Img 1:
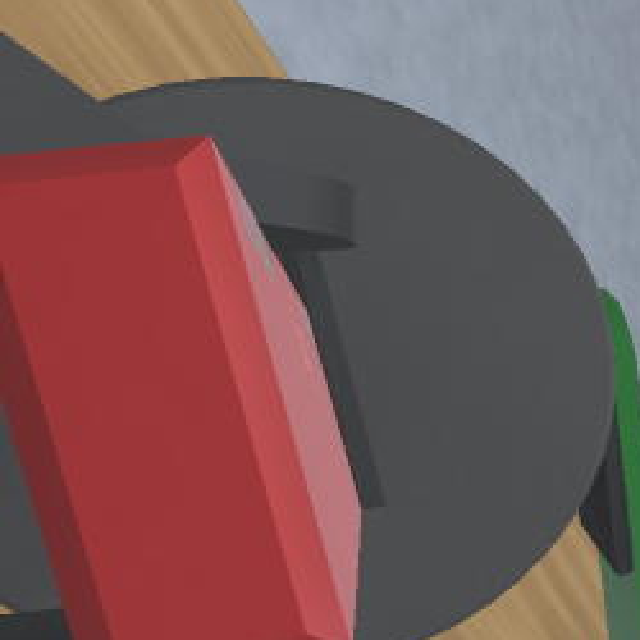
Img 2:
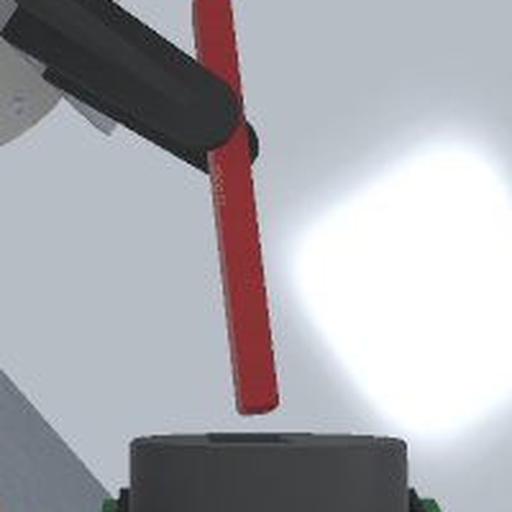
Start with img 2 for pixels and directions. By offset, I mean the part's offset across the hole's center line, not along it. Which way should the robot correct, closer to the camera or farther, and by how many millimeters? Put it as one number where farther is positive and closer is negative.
+3 mm

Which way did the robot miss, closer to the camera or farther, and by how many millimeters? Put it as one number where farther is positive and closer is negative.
-3 mm

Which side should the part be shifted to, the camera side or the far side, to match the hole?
The far side, 3 mm.

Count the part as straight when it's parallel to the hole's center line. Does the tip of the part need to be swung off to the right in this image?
No.

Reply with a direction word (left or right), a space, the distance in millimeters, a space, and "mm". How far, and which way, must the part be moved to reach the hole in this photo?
left 2 mm

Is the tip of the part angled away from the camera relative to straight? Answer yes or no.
no

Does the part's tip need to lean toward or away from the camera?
It needs to lean away from the camera.

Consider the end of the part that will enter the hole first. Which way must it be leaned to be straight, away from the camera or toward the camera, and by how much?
Away from the camera, 3°
